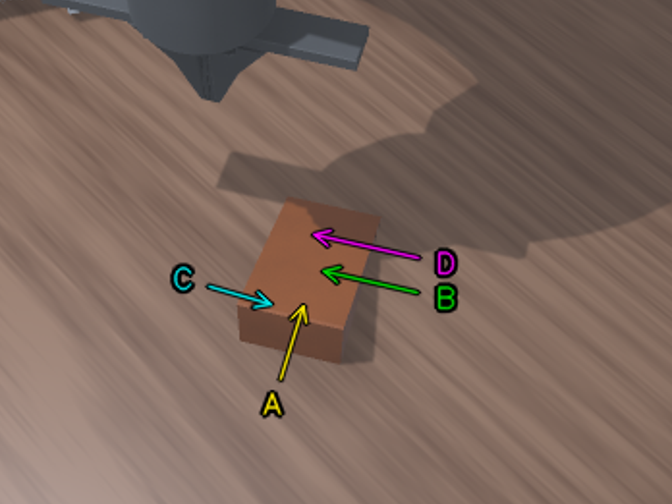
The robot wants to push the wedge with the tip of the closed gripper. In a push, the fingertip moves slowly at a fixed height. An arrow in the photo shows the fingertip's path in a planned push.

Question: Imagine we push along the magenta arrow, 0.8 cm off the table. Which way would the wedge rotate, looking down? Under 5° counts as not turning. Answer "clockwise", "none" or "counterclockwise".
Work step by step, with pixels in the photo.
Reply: The push goes from (418, 258) to (314, 234).
In the photo, it goes mostly left.
The center of mass is at (306, 286).
The push's line passes above the center of mass.
Pushing left, above the center of mass, turns it counterclockwise.
Answer: counterclockwise
